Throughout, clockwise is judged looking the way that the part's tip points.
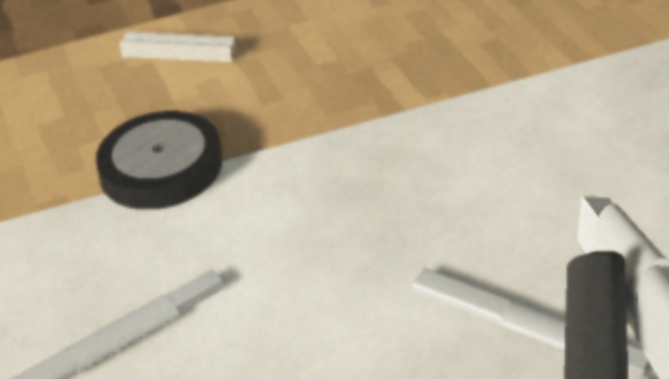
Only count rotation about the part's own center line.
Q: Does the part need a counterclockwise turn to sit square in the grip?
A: yes
